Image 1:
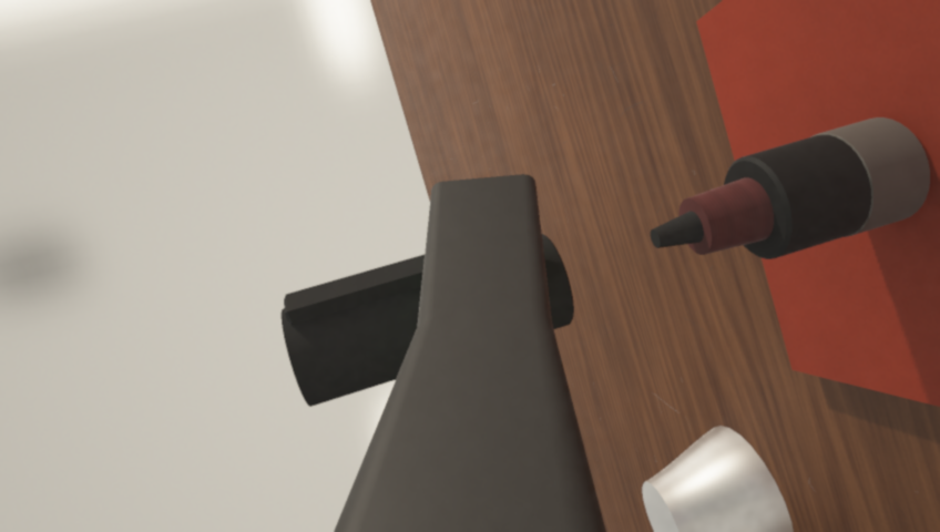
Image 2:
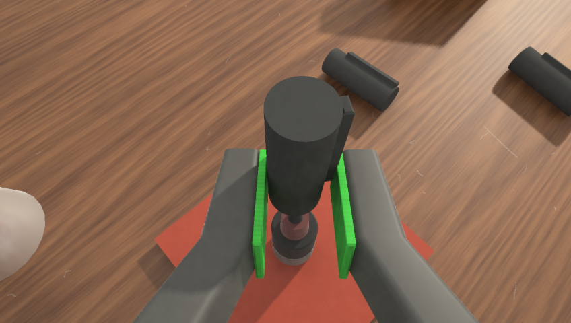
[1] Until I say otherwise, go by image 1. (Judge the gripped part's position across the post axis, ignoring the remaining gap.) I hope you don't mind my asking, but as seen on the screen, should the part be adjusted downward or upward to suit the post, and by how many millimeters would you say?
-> Upward, 1.6 mm
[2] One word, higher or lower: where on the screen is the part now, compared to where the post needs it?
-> lower
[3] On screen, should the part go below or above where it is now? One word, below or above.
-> above
